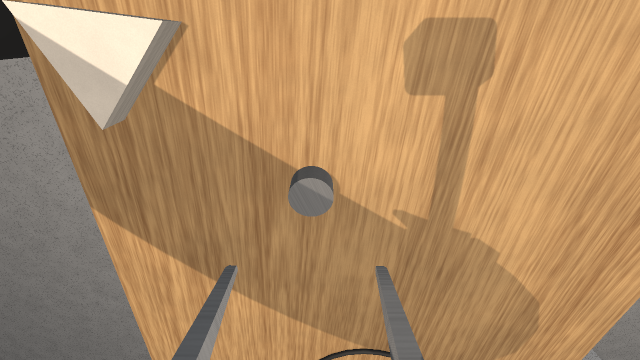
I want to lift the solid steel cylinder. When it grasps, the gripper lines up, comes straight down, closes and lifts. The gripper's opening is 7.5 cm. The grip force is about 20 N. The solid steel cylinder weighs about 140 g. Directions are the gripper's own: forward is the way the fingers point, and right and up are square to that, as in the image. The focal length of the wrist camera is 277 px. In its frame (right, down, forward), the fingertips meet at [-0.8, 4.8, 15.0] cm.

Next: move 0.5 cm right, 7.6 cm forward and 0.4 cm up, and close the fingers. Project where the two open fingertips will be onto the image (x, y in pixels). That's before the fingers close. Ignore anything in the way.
[269, 189] and [366, 190]

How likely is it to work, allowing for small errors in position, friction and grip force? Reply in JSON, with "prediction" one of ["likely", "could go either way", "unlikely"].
{"prediction": "likely"}

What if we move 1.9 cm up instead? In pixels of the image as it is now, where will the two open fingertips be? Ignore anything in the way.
[231, 241] and [378, 241]

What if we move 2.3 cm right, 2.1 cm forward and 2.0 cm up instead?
[281, 214] and [412, 214]

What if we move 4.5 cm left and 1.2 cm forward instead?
[167, 251] and [295, 252]

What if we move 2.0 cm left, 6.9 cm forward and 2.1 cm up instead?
[231, 174] and [335, 174]
